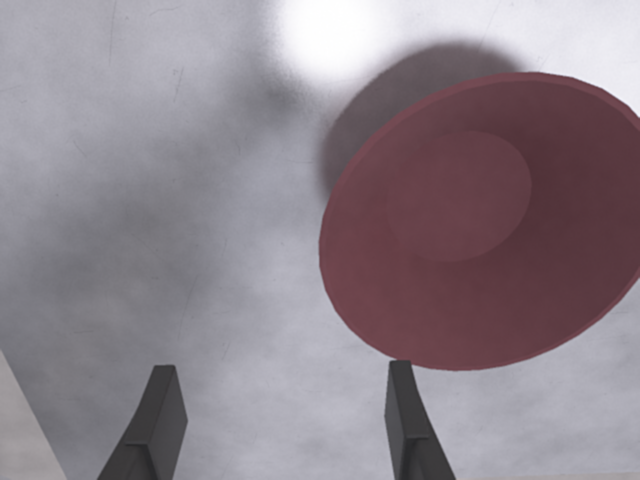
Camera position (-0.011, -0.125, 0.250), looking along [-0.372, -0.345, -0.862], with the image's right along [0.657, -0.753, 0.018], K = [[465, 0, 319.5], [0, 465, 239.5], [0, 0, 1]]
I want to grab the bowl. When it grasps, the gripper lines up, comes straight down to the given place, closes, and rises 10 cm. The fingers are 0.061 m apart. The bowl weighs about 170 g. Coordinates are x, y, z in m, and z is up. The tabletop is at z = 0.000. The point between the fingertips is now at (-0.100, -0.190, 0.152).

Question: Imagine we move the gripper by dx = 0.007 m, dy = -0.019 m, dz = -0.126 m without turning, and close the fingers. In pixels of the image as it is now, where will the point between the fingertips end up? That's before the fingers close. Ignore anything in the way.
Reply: (331, 217)

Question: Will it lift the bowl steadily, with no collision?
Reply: No.

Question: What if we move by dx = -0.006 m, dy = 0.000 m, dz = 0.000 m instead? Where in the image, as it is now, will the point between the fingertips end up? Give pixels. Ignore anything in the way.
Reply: (271, 402)

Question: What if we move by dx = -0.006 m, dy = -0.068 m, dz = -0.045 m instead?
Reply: (402, 387)

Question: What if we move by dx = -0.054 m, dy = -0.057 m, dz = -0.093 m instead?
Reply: (311, 358)

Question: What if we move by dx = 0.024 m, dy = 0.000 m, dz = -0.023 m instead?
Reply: (333, 297)
